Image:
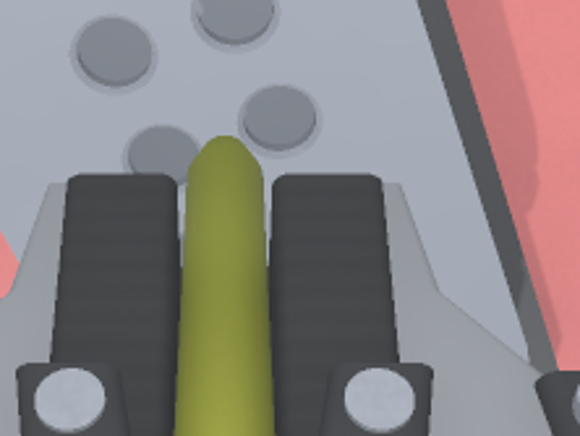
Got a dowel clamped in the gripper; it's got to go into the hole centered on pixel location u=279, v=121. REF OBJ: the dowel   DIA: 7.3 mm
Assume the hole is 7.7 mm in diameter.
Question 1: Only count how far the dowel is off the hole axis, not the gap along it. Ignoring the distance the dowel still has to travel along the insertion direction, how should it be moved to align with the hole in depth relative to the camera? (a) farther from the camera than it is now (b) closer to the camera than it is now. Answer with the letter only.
a

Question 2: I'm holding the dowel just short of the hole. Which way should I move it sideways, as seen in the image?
Right.
